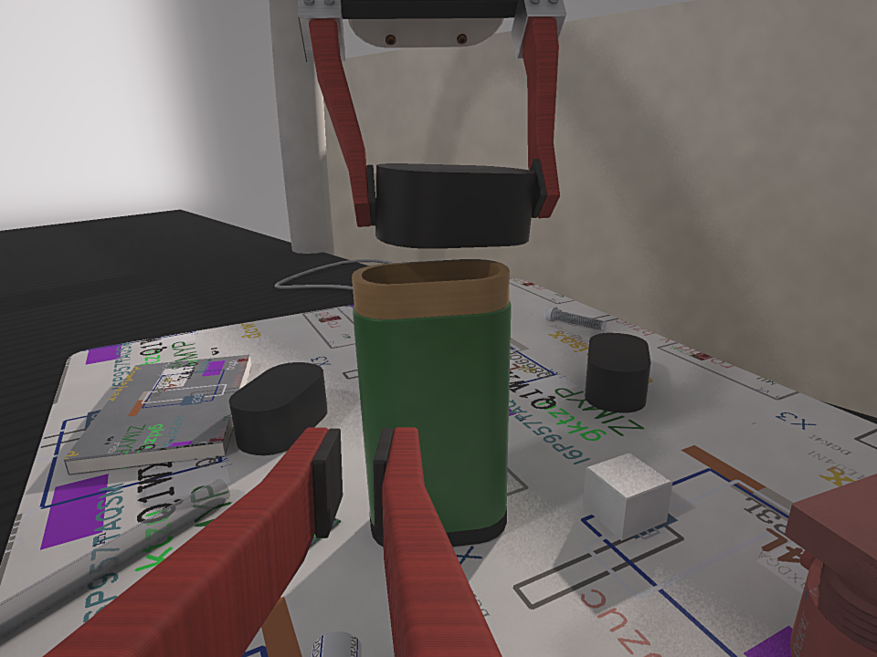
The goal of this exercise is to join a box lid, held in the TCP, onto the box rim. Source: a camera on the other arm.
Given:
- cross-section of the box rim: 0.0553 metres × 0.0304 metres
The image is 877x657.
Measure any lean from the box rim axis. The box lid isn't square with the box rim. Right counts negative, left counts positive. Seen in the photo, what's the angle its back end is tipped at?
-4.4°
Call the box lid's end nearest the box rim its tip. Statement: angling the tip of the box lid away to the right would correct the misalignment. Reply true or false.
true
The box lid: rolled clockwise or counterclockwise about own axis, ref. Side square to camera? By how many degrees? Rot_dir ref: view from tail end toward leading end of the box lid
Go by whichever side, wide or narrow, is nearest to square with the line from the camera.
24.3° counterclockwise
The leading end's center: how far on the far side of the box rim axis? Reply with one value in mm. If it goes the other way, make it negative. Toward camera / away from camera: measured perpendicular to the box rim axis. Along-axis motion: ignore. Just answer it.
22
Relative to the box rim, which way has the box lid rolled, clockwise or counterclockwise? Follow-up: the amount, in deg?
14.9° counterclockwise
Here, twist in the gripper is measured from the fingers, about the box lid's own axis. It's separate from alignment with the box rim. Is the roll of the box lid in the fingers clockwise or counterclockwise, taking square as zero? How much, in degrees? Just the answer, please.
15.0° counterclockwise
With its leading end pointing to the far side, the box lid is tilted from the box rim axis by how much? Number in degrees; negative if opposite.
-0.7
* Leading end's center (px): (453, 238)
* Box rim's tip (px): (430, 271)
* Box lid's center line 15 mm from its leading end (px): (455, 198)
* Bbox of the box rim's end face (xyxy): [352, 259, 508, 285]
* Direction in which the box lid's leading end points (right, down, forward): [-0.05, 0.94, 0.35]
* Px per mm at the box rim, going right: 2.8
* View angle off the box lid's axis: 79.2°
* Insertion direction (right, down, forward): [0.03, 0.93, 0.36]
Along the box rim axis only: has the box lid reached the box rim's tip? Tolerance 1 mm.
No
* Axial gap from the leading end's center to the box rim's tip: 7 mm
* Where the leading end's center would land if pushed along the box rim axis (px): (453, 256)
